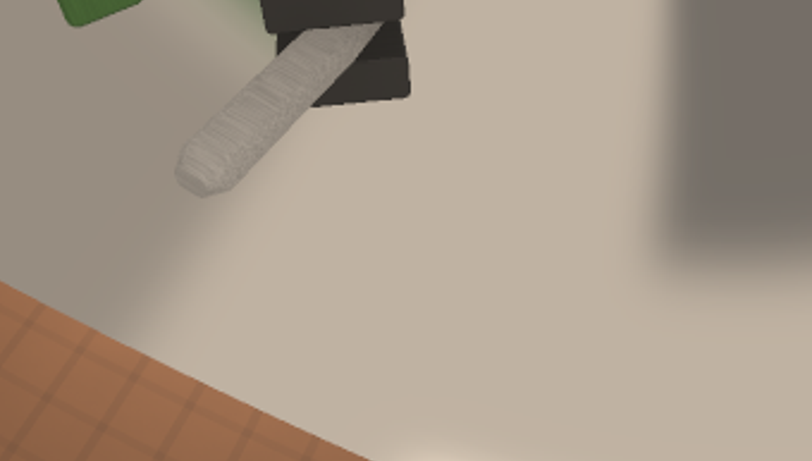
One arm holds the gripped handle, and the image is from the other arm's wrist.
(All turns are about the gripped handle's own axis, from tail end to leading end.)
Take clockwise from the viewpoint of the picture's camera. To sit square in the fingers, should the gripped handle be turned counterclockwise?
Yes
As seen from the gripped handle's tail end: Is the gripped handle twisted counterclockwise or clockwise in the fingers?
Counterclockwise
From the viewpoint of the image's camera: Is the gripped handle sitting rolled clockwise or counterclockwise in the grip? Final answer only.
Clockwise
